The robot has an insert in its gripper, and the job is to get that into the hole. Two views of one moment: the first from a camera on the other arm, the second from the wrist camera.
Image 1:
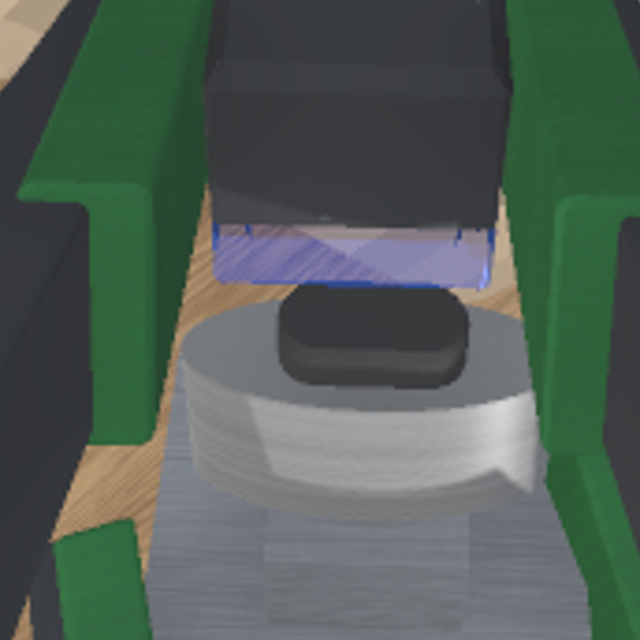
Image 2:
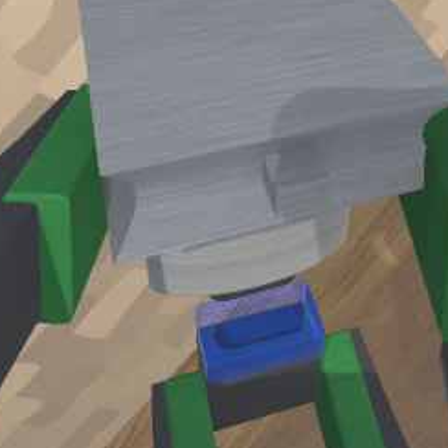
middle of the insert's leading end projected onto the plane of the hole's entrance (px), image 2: [249, 320]
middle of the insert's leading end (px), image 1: [373, 315]

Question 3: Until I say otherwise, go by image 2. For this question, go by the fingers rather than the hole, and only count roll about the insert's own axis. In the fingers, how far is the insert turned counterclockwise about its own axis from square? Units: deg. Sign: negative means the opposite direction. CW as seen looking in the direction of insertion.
19

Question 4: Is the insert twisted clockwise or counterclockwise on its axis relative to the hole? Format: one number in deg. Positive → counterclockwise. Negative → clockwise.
1
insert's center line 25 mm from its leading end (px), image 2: [251, 193]
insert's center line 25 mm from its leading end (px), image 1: [369, 444]
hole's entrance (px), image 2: [259, 318]
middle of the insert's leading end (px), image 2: [250, 276]

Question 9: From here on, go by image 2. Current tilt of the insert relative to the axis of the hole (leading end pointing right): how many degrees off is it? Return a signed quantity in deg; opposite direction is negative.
0
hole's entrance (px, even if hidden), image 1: [354, 223]

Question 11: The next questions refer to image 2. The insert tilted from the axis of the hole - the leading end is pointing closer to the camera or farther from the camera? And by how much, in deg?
0°
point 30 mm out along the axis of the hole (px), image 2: [263, 228]
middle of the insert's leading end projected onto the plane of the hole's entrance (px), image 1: [377, 222]

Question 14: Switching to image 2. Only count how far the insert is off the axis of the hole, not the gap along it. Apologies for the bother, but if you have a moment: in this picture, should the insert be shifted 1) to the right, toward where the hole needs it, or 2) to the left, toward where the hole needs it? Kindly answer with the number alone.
1
